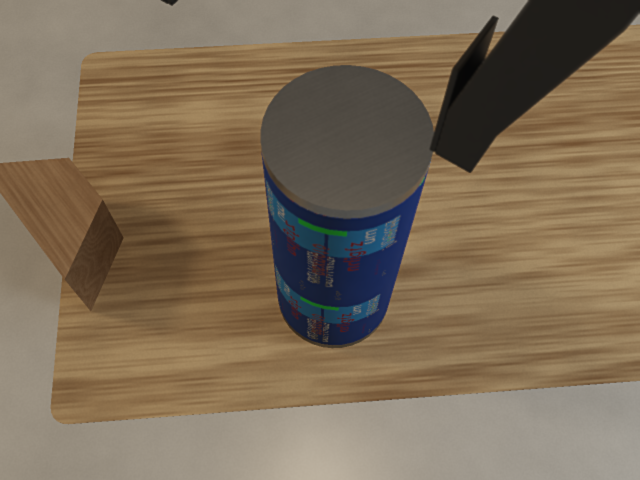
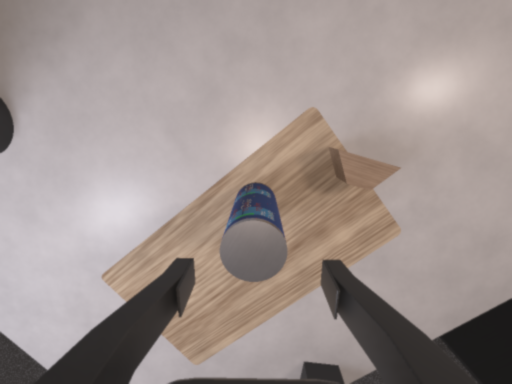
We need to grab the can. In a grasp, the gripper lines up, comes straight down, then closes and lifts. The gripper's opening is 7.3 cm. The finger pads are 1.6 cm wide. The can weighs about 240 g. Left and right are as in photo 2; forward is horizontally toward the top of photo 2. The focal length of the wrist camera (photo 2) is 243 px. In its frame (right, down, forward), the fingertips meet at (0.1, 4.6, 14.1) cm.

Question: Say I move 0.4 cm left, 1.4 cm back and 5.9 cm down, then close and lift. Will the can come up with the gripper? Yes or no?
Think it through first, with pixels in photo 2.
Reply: Open fingertips: (209, 245) and (297, 245)
Their height above the table: 12.2 cm
Way in: clear.
The fingers overlap it by 1.2 cm from their tips.
Width at the pads: 5.2 cm
Once gripped, the pads press on it head-on.
Weight: about 240 g
Center of mass: (254, 220), 0.1 cm horizontally from the middle of where it's gripped
The pads can hold that.
Answer: Yes
